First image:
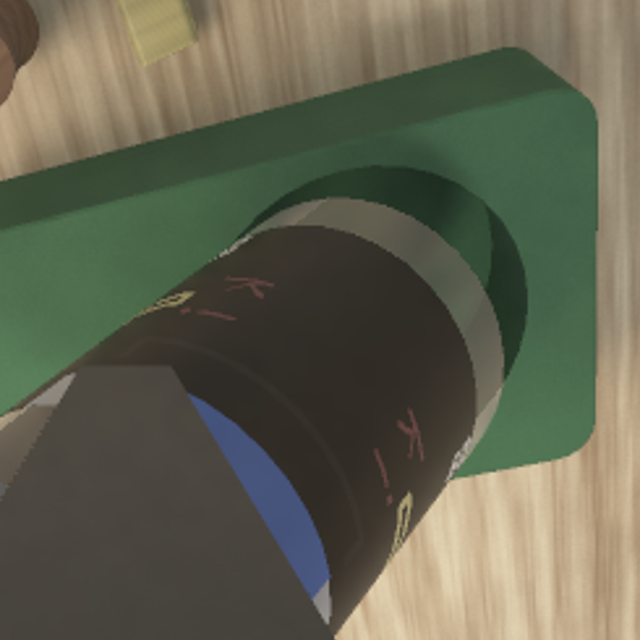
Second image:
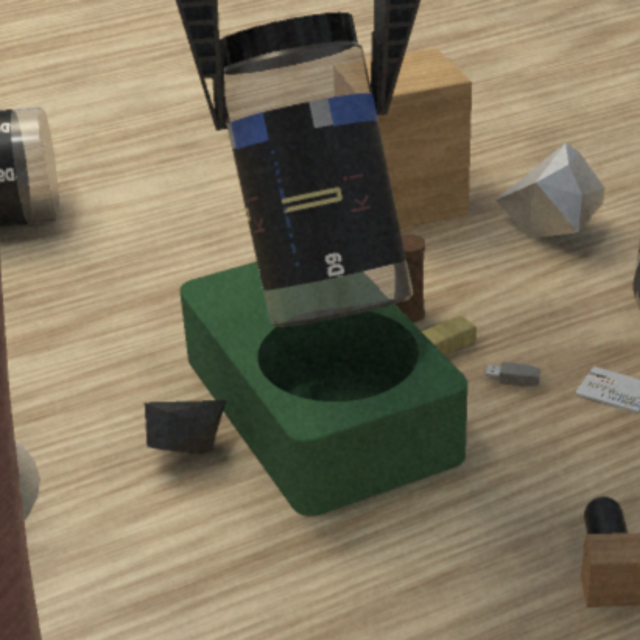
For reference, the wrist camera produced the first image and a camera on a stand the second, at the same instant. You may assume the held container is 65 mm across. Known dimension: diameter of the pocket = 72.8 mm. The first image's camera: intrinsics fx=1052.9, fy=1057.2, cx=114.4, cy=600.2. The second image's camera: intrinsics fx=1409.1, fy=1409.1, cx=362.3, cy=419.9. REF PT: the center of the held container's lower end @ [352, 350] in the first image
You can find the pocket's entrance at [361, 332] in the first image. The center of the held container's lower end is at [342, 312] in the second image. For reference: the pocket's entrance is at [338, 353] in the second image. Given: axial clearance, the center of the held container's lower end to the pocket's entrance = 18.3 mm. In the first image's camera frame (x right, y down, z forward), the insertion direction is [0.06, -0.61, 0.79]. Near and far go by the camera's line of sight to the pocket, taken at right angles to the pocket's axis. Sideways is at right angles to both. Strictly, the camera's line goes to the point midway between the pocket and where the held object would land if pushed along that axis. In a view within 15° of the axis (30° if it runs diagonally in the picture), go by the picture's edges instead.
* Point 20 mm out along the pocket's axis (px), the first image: [373, 370]
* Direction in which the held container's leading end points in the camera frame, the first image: [0.56, -0.57, 0.60]
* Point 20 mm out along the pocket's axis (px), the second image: [336, 316]
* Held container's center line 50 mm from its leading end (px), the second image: [319, 201]
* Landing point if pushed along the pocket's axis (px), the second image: [344, 345]
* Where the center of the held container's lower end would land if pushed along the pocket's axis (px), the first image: [342, 316]
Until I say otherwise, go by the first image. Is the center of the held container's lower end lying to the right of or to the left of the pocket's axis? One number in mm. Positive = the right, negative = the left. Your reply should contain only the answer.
-3
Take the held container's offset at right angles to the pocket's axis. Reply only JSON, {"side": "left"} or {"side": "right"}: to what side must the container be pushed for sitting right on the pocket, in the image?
{"side": "right"}
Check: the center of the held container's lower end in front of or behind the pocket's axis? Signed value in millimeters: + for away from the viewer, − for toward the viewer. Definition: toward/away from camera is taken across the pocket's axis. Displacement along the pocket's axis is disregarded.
-5
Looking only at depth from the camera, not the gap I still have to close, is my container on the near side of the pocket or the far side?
It's on the near side.
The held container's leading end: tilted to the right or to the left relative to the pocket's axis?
Right
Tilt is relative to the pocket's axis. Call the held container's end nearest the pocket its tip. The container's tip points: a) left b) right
b
